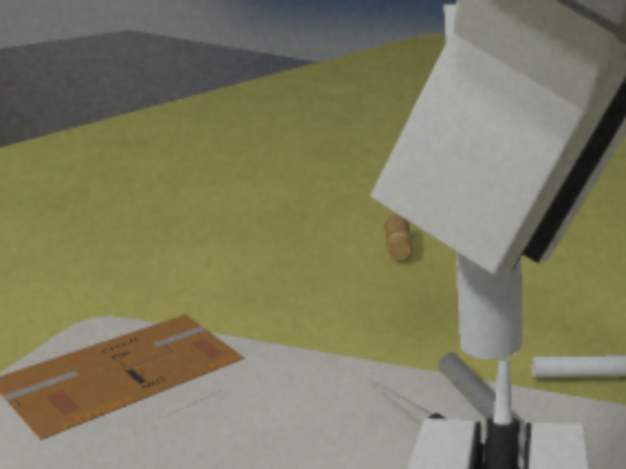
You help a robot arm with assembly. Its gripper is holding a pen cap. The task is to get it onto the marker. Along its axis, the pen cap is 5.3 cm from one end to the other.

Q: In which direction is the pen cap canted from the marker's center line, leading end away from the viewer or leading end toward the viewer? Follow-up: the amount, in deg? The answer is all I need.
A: Away, 17°
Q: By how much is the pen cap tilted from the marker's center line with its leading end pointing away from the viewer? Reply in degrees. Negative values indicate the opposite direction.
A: 17
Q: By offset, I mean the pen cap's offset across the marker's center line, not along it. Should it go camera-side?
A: Yes.
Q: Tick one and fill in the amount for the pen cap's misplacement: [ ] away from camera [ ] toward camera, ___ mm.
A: Away from camera, 4.4 mm
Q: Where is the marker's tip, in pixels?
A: (504, 360)
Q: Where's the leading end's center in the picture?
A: (491, 345)
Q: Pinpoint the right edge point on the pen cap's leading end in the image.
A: (522, 344)
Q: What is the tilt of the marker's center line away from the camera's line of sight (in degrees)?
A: 79°
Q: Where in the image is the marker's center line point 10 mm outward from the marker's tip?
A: (505, 299)
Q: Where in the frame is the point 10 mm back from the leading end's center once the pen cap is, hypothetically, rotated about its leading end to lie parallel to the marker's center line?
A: (493, 286)
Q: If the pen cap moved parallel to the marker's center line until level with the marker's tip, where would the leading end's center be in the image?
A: (491, 354)
